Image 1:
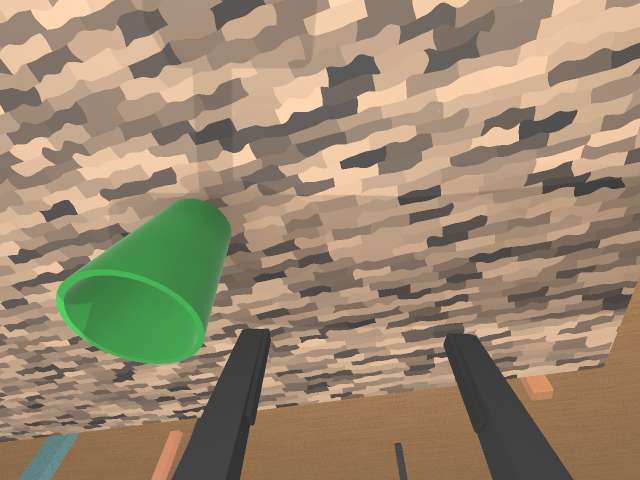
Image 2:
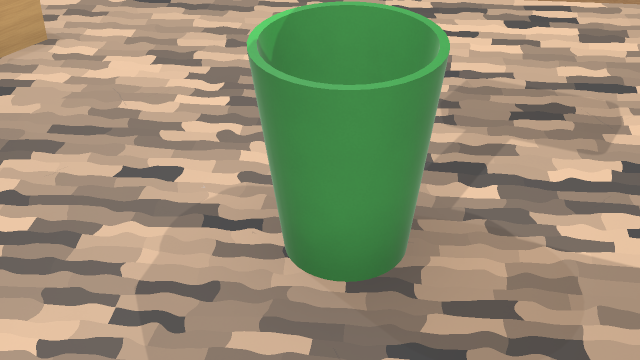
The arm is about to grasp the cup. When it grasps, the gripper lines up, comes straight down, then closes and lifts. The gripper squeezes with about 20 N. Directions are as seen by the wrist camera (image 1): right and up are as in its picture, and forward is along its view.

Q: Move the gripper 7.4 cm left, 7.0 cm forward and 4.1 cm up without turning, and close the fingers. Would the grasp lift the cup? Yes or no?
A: No

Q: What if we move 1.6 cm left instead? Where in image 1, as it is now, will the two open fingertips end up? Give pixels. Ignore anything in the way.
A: (219, 333) and (393, 338)

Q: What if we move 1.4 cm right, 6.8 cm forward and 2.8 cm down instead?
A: (316, 345) and (418, 347)

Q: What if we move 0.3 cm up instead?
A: (270, 324) and (444, 328)
